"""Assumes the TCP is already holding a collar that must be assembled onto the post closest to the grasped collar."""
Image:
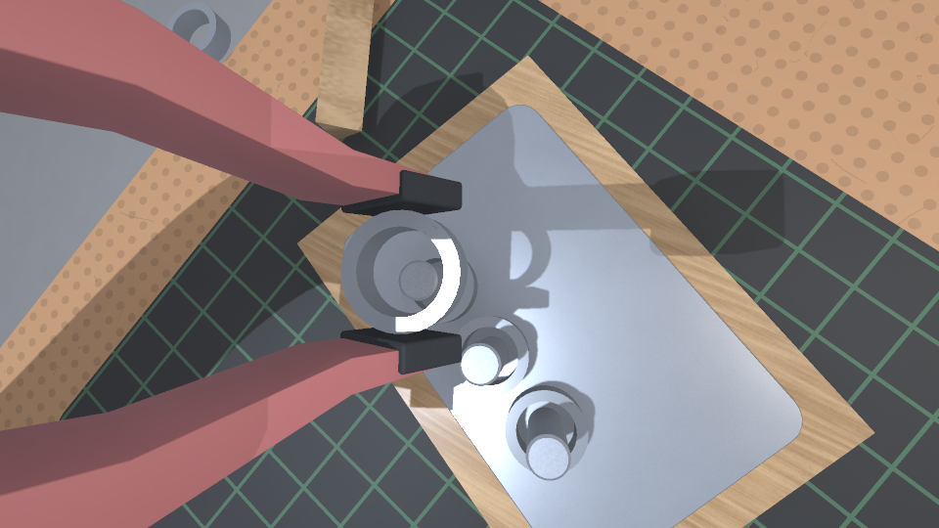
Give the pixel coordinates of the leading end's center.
(412, 271)
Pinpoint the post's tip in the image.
(417, 280)
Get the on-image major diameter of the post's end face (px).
36 px
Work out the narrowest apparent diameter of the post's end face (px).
34 px
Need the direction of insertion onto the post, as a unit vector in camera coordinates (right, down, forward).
[0.16, 0.11, 0.98]
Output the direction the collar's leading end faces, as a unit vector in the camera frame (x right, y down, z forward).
[0.16, 0.02, 0.99]
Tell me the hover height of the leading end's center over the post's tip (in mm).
23.9 mm
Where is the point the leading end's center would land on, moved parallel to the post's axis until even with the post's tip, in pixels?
(436, 279)
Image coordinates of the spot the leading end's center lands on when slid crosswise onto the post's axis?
(389, 272)
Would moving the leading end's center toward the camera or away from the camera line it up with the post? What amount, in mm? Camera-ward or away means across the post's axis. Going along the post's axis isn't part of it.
Away, 5.5 mm
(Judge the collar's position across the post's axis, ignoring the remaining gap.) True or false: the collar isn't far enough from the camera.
True
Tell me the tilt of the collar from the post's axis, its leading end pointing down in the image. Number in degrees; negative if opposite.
-5
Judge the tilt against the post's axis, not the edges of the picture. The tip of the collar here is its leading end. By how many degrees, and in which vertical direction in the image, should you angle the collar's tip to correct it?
5° down
